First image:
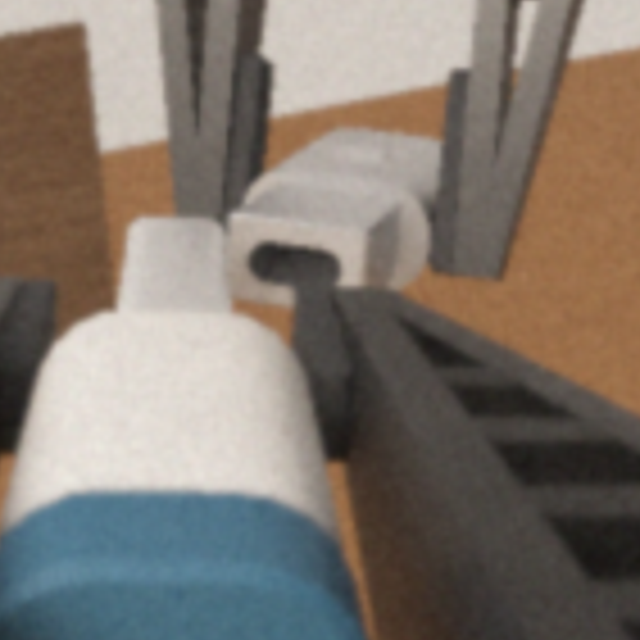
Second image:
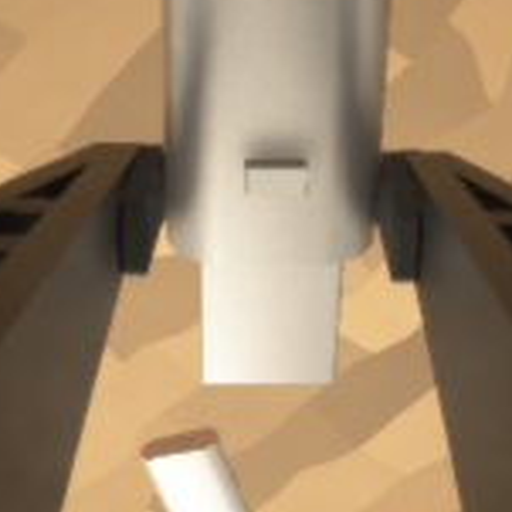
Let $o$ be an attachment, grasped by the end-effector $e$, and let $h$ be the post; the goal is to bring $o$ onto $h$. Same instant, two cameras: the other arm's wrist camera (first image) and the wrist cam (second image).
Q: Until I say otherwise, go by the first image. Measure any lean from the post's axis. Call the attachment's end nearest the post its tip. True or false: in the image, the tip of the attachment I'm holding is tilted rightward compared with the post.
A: False
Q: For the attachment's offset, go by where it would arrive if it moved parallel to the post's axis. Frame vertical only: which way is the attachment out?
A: Toward the bottom
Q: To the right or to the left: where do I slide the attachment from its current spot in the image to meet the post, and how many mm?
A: To the left, 10 mm
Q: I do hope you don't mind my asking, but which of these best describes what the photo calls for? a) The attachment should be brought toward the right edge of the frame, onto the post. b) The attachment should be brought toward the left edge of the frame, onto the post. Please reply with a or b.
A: b
